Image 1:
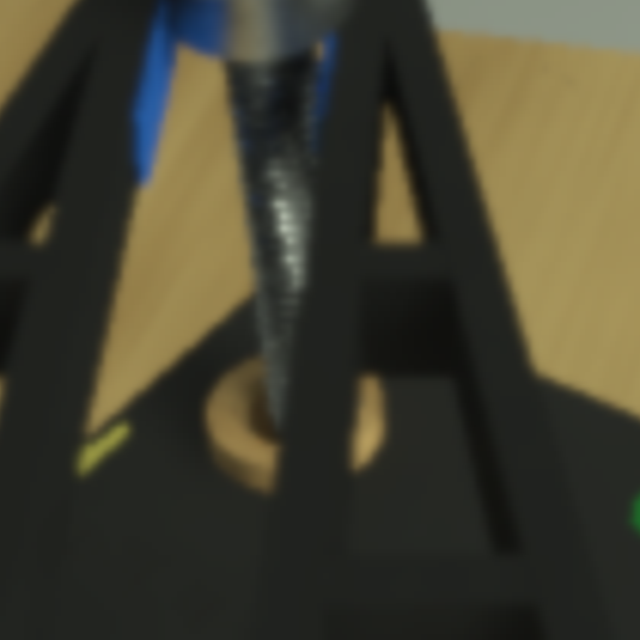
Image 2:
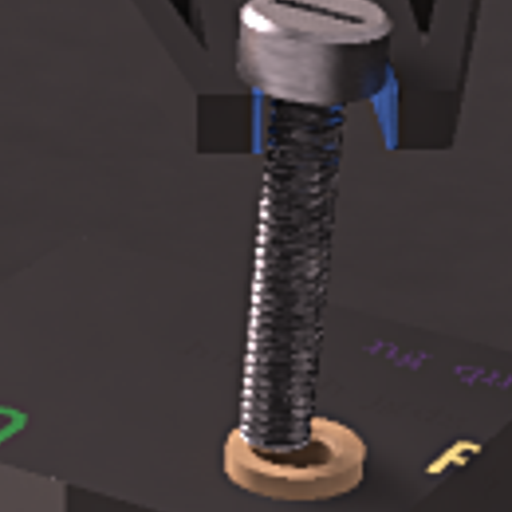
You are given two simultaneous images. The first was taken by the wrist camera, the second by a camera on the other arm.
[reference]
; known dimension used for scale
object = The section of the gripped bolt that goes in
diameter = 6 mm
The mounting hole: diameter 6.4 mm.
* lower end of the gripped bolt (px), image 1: (317, 412)
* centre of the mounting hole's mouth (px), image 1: (294, 405)
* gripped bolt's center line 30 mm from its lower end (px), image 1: (264, 17)
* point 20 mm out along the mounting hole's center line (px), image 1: (272, 148)
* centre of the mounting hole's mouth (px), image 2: (295, 446)
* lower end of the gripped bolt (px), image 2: (275, 437)
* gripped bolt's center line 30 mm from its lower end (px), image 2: (309, 86)
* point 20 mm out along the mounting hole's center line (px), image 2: (308, 217)
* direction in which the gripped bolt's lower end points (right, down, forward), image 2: [-0.08, 0.85, 0.53]
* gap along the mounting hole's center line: 0 mm
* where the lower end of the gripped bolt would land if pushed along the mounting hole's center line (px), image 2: (274, 440)
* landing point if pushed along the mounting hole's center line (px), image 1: (318, 415)
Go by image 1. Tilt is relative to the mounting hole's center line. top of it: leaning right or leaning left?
left
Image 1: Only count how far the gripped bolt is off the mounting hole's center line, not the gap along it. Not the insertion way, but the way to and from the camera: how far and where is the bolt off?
1 mm too close to the camera
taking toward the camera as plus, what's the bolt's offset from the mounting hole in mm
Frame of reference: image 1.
+1 mm
